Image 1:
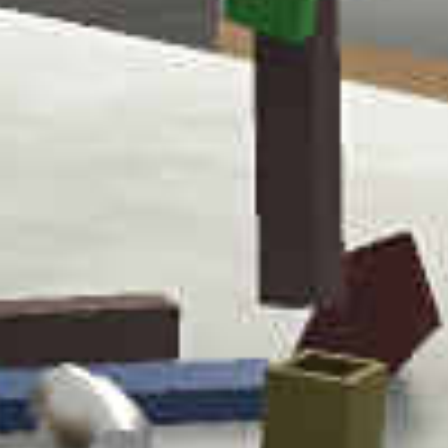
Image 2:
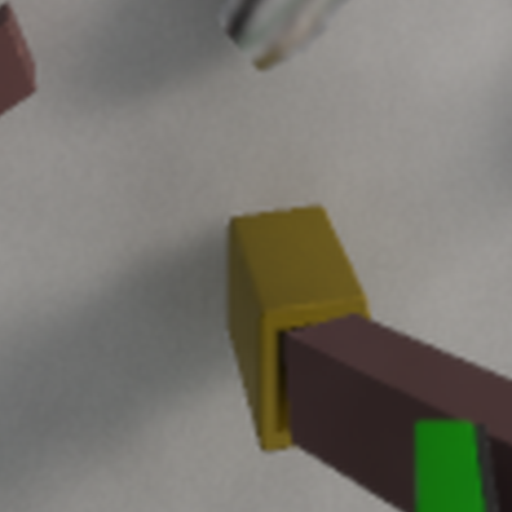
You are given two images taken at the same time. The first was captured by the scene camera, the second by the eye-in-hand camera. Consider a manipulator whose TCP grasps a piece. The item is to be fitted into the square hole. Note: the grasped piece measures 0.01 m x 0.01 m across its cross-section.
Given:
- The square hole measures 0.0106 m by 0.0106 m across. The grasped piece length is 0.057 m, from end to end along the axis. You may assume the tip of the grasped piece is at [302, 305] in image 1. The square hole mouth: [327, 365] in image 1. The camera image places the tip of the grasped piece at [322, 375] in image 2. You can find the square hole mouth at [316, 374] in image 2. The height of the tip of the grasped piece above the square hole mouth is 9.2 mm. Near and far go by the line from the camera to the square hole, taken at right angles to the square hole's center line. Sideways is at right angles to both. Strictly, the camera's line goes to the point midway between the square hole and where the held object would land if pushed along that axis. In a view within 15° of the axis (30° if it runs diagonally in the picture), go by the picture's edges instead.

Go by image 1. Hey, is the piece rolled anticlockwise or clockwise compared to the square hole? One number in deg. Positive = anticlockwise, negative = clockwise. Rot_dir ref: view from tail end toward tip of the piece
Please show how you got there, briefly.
Across its tip, its midline runs from [272, 307] to [331, 303]
Matched to the square hole, that would run from [272, 307] to [331, 303]
So it's rolled about 0°
So: 0

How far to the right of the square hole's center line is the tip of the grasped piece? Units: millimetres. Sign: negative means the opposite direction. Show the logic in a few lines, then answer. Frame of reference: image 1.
Tip at [302, 305], square hole at [327, 365]
Gap along the axis ≈ 9.2 mm
Pushed straight in, it lands at [298, 362]
Its miss has a component of 28.3 px to the left
Scale that way ≈ 6.5 px/mm
Offset = 28.3 / 6.5 = 4.4 mm
So: -4.4

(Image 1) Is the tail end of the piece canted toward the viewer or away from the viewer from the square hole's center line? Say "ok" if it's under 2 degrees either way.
Away

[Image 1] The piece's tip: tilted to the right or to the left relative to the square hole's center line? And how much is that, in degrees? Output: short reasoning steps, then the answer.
Tip at [302, 305]
30 mm back along its center line: [297, 111]
If it were straight, that would be at [312, 113]
The difference has a component of 15.7 px to the left
At about 6.57 px/mm, that's 15.7 / 6.57 = 2.4 mm
Its tail end leans asin(2.4 / 30) = 5° that way, so its tip points to the right
So: Right, 5 degrees
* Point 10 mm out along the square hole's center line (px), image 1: [330, 302]
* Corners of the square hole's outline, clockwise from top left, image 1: [280, 367], [310, 353], [372, 364], [343, 378]
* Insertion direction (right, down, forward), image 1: [-0.08, 0.95, 0.29]
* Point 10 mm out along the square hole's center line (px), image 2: [333, 421]
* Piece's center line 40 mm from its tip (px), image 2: [507, 471]
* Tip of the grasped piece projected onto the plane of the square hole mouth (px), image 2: [307, 334]

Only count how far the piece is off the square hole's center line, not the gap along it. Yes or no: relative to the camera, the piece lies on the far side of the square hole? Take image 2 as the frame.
No

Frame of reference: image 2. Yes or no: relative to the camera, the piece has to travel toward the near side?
No
